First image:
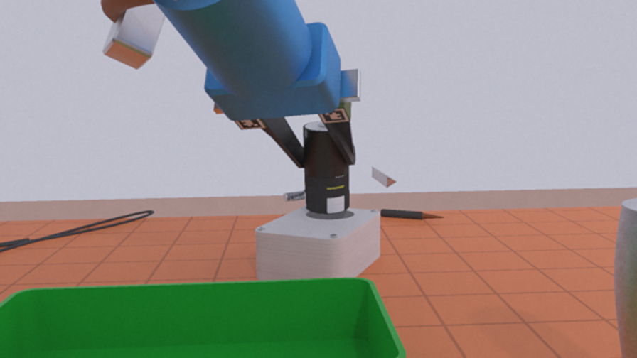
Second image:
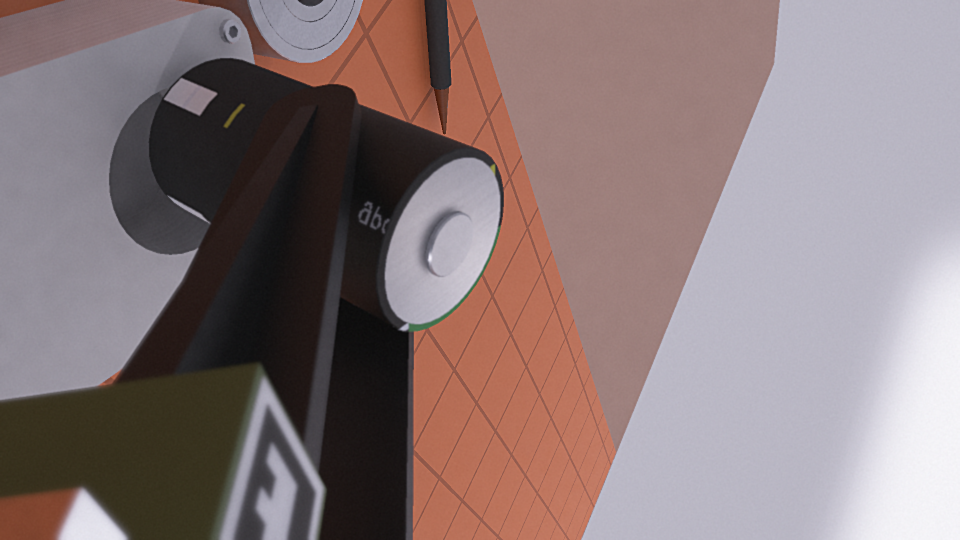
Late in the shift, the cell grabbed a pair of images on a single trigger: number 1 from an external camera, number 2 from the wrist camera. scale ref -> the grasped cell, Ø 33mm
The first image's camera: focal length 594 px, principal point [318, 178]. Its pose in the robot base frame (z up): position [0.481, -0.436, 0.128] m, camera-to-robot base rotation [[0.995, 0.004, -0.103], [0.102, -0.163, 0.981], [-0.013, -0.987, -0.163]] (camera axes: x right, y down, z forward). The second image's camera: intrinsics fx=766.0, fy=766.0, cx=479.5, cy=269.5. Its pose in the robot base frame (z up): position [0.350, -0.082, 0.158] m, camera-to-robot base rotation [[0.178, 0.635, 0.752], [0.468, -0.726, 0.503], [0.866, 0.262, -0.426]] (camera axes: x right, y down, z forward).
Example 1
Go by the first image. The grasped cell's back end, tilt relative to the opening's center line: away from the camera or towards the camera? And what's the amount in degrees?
Towards, 9°

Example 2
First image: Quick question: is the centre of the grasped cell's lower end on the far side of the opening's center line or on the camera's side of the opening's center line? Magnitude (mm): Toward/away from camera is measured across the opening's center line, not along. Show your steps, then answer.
The first image: tip at [327, 206], opening at [330, 214]
The second image: tip at [221, 137], opening at [185, 171]
Let g be the gap along the axis, d the offset away from the first image's camera, and s the offset to the right in the first image
s ≈ -1.9 mm
In the first image it looks 5.9 mm out along the axis: 0.98 g + 0.22 d = 5.9
In the second image it looks -8.8 mm across the axis (down is positive): -0.87 d + 0.49 s = -8.8
Solving: g = 4.0 mm, d = 9.0 mm
Final answer: Far side, 9.0 mm

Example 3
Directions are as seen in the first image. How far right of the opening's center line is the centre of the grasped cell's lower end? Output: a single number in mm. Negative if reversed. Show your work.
Tip at [327, 206], opening at [330, 214]
Gap along the axis ≈ 3.9 mm
Pushed straight in, it lands at [327, 211]
Its miss has a component of 2.6 px left
Scale that way ≈ 1.36 px/mm
Offset = 2.6 / 1.36 = 1.9 mm
Final answer: -1.9
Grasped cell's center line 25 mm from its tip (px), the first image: [326, 174]
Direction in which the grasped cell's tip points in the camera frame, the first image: [0.02, 0.95, 0.31]
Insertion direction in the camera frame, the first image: [0.01, 0.99, 0.16]
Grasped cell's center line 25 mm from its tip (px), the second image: [302, 175]
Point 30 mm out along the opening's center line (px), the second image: [297, 204]
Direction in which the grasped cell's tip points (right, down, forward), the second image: [-0.79, -0.37, 0.49]
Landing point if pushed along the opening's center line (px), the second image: [207, 134]
